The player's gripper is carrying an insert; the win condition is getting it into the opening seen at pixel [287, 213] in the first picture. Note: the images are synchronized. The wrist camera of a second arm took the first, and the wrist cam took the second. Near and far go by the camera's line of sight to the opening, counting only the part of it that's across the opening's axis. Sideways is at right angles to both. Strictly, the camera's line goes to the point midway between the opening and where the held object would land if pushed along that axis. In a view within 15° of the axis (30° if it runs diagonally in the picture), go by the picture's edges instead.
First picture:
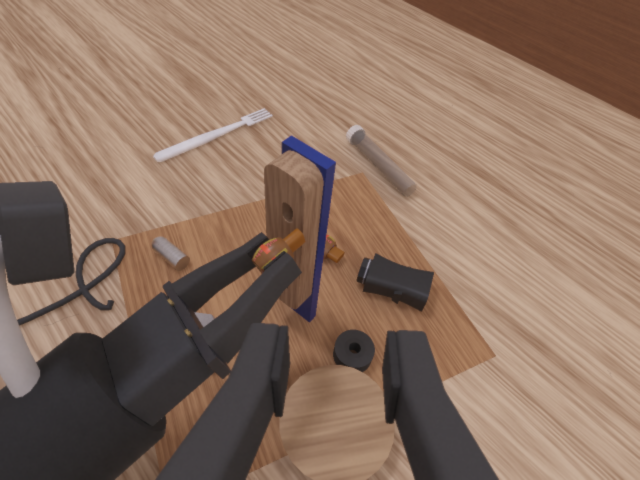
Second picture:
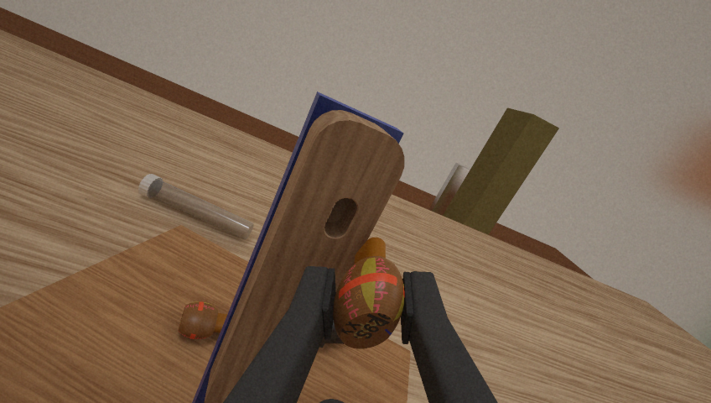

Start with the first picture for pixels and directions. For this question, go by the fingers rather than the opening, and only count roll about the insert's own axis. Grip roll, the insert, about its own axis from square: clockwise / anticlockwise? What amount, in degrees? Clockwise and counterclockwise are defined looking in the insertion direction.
30° clockwise
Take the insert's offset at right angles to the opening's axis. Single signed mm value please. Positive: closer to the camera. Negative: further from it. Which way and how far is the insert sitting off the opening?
1
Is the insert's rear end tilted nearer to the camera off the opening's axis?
No
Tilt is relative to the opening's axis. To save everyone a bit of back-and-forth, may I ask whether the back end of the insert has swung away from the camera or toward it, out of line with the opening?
Away
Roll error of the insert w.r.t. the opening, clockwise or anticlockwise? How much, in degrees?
4° clockwise
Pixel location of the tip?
(301, 235)
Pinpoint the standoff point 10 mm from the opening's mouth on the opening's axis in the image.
(276, 221)
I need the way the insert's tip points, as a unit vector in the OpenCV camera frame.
[0.75, -0.63, 0.22]
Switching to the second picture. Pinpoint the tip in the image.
(369, 250)
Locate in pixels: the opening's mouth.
(340, 218)
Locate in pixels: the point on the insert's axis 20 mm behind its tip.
(368, 294)
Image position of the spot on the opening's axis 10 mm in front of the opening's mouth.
(346, 233)
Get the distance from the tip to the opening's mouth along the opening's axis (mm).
3
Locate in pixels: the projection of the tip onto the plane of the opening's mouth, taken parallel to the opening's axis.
(367, 245)
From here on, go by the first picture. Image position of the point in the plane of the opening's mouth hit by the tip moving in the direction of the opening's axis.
(304, 232)
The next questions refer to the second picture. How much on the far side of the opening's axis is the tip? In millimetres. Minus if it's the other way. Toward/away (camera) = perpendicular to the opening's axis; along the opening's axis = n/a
15
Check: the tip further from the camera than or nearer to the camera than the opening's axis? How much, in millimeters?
15 mm further
